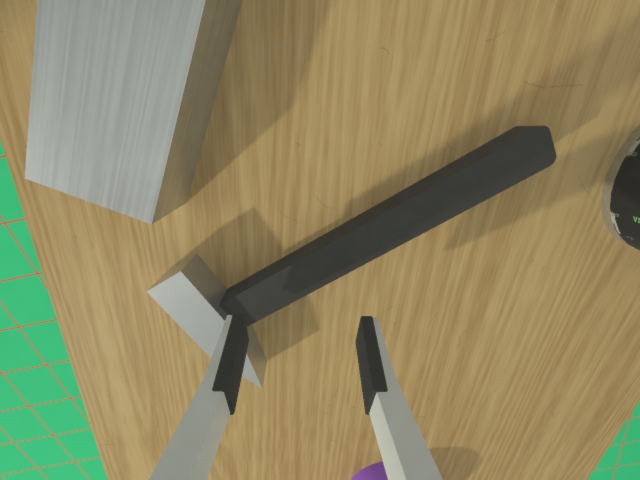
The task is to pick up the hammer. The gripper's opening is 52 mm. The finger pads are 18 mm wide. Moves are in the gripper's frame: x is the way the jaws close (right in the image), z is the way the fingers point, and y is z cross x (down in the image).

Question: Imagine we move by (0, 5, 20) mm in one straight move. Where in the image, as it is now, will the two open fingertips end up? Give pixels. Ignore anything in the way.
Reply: (254, 302) and (351, 304)

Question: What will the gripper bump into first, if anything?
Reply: The hammer

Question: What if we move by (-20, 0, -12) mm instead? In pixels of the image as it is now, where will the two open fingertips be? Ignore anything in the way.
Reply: (195, 349) and (315, 350)

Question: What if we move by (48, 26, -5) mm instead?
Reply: (345, 368) and (444, 369)

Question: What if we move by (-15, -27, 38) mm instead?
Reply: (225, 233) and (326, 236)

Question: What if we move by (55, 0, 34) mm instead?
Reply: (355, 279) and (443, 281)

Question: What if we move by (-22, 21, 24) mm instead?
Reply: (220, 314) and (310, 315)

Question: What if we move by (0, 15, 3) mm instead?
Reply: (251, 340) and (353, 342)
